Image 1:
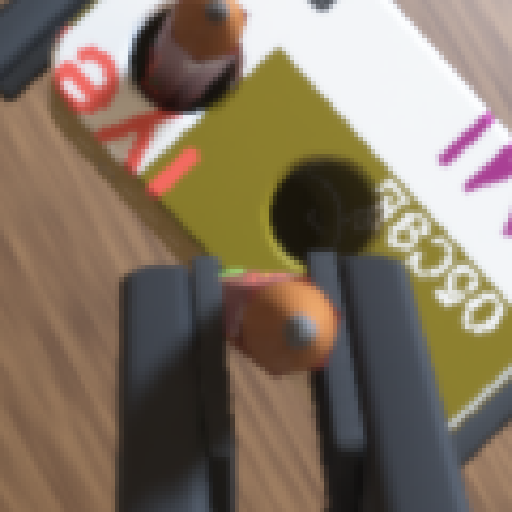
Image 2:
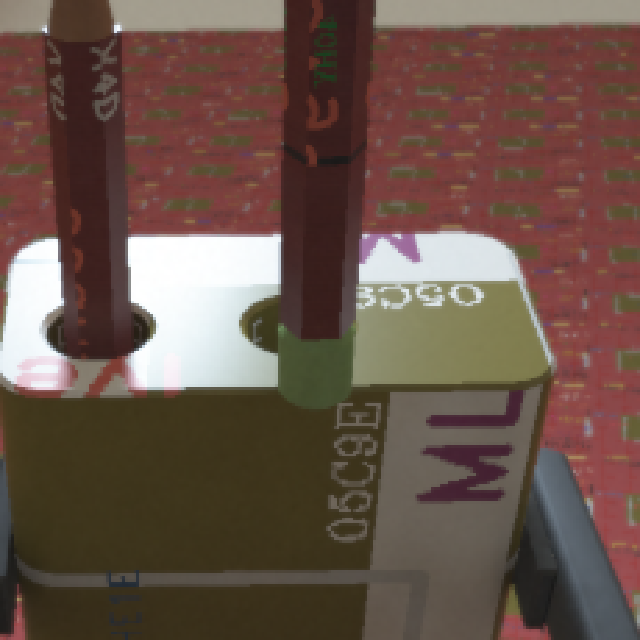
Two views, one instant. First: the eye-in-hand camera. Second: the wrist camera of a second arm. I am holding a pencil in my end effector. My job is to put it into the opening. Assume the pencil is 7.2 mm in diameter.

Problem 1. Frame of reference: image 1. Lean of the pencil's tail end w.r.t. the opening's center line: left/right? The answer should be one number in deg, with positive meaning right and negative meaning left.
-2

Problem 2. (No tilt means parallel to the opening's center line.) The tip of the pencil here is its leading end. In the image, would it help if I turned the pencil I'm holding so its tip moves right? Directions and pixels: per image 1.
No

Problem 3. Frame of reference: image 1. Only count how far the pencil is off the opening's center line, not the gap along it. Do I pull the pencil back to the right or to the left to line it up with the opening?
right

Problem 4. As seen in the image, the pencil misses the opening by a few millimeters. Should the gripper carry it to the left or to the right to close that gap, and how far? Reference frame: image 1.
To the right, 9.1 mm

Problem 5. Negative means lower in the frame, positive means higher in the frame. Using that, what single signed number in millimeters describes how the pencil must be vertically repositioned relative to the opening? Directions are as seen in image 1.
+9.1 mm

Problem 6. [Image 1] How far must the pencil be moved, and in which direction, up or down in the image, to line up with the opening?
9.1 mm up
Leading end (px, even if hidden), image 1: [233, 304]
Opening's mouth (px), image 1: [323, 214]
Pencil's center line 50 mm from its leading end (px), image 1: [265, 317]
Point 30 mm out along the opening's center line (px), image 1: [369, 206]
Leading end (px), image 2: [314, 393]
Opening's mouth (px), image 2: [298, 324]
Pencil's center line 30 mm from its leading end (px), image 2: [326, 103]
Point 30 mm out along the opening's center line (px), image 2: [314, 41]
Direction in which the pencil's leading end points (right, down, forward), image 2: [0.05, 0.74, 0.67]
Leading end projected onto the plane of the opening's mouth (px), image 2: [314, 396]
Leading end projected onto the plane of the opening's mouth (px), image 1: [233, 304]
